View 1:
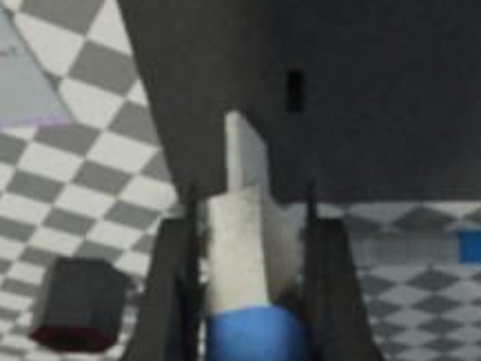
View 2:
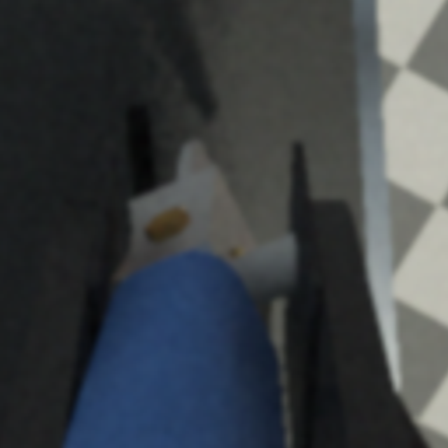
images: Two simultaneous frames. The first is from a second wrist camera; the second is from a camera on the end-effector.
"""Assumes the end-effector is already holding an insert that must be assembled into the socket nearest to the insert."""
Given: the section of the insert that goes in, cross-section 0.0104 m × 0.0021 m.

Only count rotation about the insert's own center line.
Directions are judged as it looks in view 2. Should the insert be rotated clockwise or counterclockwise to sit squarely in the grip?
Clockwise
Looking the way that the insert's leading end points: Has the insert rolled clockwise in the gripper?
No
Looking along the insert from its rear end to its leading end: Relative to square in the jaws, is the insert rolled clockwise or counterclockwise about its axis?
Counterclockwise
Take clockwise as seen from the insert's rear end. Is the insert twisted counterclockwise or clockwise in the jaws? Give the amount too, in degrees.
Counterclockwise, 26°
